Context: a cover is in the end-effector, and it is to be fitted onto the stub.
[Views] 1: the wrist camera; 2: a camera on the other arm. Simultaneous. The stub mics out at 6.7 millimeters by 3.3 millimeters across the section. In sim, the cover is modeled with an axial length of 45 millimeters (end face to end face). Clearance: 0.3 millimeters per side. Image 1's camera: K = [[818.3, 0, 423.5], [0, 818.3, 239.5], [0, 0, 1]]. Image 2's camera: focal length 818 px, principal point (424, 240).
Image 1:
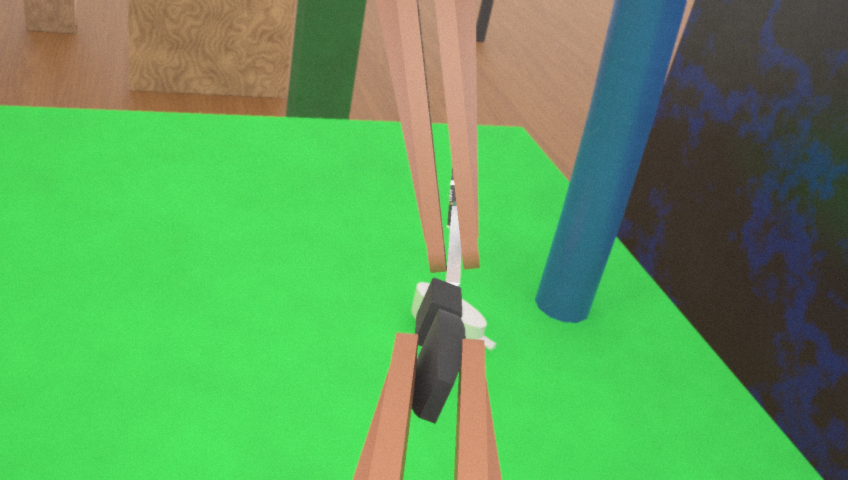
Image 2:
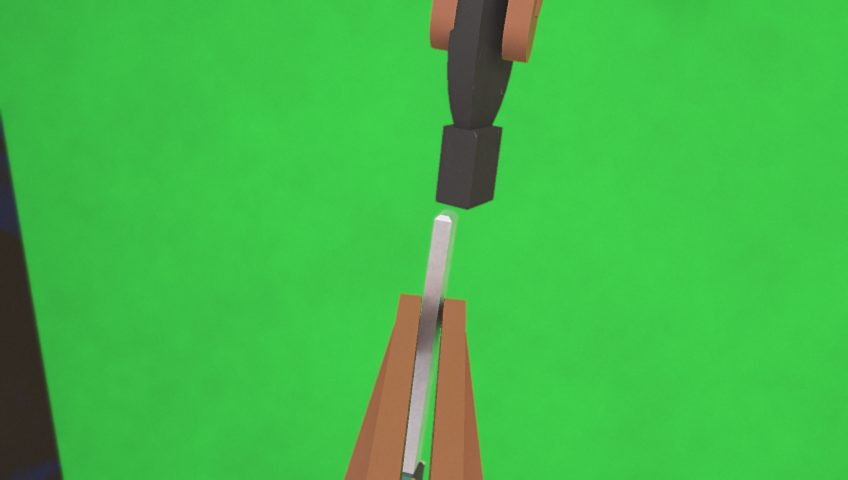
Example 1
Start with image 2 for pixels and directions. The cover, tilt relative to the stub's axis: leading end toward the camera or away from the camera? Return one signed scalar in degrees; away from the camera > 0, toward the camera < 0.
2

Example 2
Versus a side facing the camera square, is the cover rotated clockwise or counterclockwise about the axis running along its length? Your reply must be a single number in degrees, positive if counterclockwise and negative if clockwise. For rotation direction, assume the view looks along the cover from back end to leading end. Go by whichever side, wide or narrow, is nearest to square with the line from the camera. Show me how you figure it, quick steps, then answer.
Across its leading end, its midline runs from (447, 197) to (481, 205)
Square to the camera, that would run from (445, 199) to (483, 203)
So it's rolled about 27° clockwise
Answer: -27

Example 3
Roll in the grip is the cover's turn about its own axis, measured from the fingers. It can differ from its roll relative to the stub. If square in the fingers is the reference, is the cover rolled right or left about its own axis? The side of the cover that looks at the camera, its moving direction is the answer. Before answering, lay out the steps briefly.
Across its leading end, its midline runs from (447, 197) to (481, 205)
Square in the fingers, that would run from (445, 198) to (483, 204)
So it's rolled about 18° left
Answer: Left

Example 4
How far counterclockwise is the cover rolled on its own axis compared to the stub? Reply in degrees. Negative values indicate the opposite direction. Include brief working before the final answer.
Across its leading end, its midline runs from (447, 197) to (481, 205)
Matched to the stub, that would run from (445, 198) to (483, 204)
So it's rolled about 18° clockwise
Answer: -18

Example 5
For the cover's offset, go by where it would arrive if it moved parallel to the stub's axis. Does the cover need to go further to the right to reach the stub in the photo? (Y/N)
N

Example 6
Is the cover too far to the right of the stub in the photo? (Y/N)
Y

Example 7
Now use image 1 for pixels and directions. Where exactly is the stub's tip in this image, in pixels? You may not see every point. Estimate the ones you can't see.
(451, 296)

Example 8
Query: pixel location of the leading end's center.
(438, 301)

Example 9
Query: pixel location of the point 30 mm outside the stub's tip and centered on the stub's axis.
(447, 361)

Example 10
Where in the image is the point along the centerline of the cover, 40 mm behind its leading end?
(436, 388)

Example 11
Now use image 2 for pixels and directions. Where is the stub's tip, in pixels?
(447, 212)

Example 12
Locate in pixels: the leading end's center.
(464, 201)

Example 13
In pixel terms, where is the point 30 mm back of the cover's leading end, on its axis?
(483, 41)

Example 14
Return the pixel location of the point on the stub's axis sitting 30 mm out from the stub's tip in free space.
(470, 55)

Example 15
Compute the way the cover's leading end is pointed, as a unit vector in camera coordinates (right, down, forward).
[-0.10, 0.95, 0.30]

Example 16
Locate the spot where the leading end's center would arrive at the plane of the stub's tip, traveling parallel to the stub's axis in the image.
(462, 215)

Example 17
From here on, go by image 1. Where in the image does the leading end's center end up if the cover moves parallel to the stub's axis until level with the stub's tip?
(439, 296)

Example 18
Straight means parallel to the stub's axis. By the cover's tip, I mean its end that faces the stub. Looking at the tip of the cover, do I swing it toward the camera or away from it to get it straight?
Toward

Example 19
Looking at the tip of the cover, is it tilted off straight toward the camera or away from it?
Away

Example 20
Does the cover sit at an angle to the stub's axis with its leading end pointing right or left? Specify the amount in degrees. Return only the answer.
Left, 2 degrees

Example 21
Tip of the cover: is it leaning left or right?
Left.
